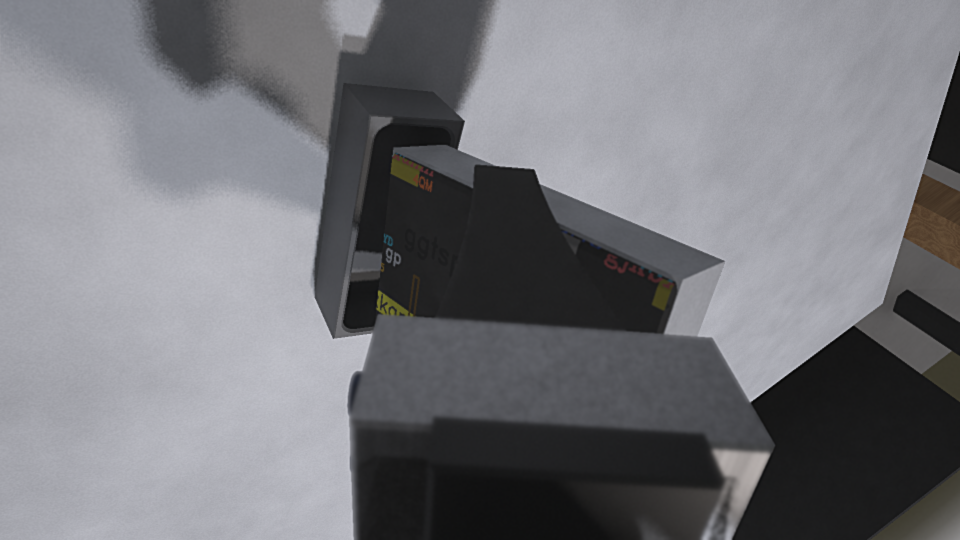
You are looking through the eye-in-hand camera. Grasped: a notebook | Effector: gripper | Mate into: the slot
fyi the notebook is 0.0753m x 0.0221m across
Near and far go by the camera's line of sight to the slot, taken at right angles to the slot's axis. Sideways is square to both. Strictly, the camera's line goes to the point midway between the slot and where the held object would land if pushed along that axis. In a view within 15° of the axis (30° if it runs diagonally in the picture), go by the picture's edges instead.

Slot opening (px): (394, 238)
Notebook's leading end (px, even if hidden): (406, 259)
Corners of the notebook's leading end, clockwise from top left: (393, 149), (445, 146), (416, 347), (370, 363)
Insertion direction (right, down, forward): [-0.46, -0.58, 0.67]
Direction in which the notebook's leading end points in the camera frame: [-0.70, -0.40, 0.59]
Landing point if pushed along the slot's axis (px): (396, 244)

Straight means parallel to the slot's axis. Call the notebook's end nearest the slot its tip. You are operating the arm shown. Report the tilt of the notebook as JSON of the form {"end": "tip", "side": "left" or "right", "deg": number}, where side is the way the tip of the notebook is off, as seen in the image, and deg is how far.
{"end": "tip", "side": "left", "deg": 17}

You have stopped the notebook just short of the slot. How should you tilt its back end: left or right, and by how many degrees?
Left, 17°

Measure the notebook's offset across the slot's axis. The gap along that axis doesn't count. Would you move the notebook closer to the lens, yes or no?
Yes

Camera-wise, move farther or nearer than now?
Nearer

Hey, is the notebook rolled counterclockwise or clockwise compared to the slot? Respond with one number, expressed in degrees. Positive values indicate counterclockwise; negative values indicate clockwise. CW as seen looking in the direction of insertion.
-1

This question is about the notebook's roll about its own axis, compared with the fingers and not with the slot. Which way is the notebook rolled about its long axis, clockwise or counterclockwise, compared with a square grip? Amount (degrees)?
Clockwise, 7 deg
